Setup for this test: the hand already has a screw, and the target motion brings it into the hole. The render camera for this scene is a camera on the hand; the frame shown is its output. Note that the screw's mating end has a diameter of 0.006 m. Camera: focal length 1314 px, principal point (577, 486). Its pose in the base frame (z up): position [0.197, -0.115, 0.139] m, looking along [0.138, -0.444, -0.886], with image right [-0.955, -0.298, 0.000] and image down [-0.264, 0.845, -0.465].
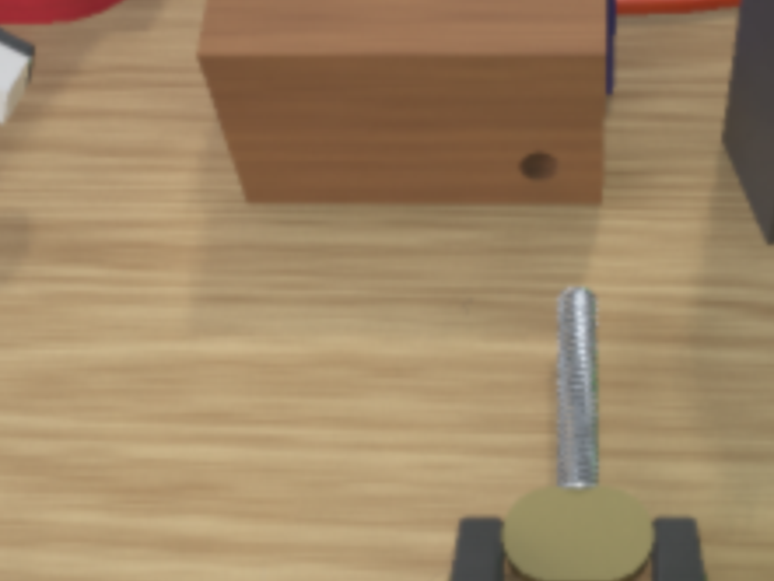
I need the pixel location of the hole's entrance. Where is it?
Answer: (540, 167)

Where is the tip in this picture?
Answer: (577, 297)

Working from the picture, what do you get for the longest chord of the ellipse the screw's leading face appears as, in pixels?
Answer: 39 px

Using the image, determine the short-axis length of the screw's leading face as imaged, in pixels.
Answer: 23 px

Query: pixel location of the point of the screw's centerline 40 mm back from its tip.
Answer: (577, 541)

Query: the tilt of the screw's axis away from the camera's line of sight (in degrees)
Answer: 54°

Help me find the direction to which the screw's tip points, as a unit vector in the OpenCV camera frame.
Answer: [0.00, -0.89, 0.46]

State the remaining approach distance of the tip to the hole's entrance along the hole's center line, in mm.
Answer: 23 mm

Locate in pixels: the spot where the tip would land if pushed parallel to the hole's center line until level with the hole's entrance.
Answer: (577, 177)

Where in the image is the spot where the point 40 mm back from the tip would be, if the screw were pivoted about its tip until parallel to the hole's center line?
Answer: (577, 541)

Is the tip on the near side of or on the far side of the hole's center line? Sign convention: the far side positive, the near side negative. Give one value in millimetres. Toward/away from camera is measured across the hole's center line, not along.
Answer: 2

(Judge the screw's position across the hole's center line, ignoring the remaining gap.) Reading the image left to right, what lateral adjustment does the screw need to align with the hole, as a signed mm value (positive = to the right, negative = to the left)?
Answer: -6 mm

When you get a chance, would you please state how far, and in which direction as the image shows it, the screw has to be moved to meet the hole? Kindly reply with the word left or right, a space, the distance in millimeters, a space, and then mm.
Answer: left 6 mm

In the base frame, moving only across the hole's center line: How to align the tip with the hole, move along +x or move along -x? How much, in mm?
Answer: +x, 6 mm

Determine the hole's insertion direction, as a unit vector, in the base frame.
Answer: [0.30, -0.95, 0.00]

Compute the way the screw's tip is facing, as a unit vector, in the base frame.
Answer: [0.30, -0.95, 0.00]

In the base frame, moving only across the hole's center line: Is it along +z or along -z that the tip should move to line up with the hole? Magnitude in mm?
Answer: +z, 2 mm
